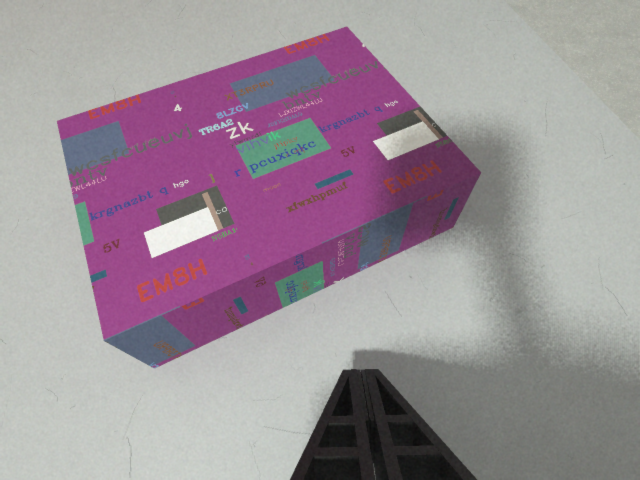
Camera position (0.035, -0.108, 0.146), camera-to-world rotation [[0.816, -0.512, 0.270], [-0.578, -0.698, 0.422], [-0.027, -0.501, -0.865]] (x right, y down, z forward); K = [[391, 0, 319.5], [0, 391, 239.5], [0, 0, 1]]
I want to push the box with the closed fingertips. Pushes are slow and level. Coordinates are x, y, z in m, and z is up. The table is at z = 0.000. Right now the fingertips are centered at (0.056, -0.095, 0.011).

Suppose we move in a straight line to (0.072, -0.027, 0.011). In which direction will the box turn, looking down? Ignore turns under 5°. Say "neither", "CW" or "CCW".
neither

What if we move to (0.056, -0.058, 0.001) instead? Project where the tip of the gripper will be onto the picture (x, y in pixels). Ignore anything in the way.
(300, 310)

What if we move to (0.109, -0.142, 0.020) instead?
(607, 408)

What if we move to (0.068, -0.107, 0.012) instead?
(413, 395)

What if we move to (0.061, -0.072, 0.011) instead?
(332, 321)
